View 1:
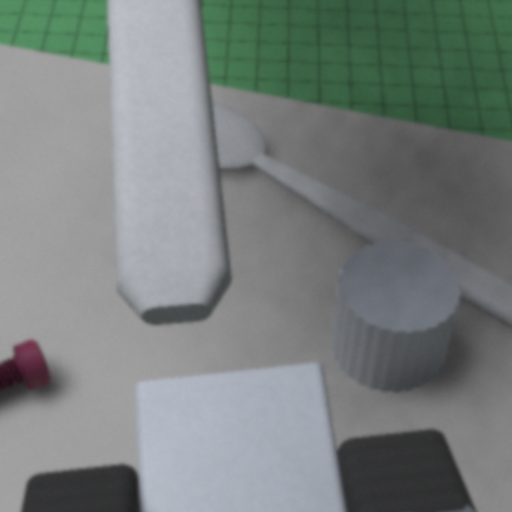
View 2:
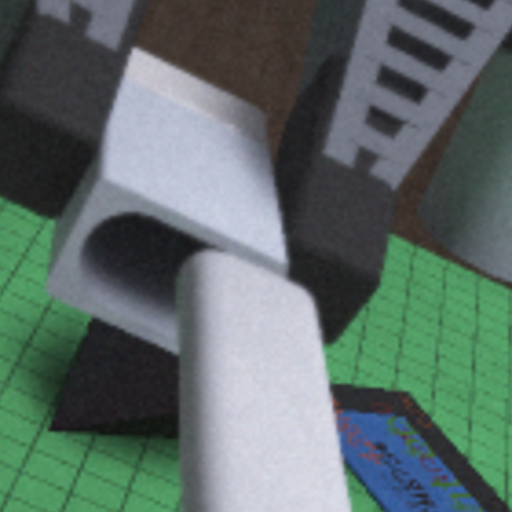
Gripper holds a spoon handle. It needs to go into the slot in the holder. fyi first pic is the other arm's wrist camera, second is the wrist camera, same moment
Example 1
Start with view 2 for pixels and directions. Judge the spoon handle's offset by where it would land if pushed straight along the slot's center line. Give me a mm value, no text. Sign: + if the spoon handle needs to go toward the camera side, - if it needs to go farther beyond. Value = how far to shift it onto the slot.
-2.5
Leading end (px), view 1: (176, 314)
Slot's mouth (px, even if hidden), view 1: (232, 403)
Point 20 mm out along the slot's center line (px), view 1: (216, 253)
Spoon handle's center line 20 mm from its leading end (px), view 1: (166, 172)
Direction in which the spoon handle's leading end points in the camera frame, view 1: [0.12, 0.80, -0.59]
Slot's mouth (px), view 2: (167, 279)
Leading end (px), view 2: (245, 281)
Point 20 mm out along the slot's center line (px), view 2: (167, 364)
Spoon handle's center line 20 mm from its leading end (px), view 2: (253, 370)
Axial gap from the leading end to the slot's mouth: 8.1 mm
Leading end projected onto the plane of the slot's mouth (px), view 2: (242, 250)
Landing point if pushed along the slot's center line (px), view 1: (181, 380)
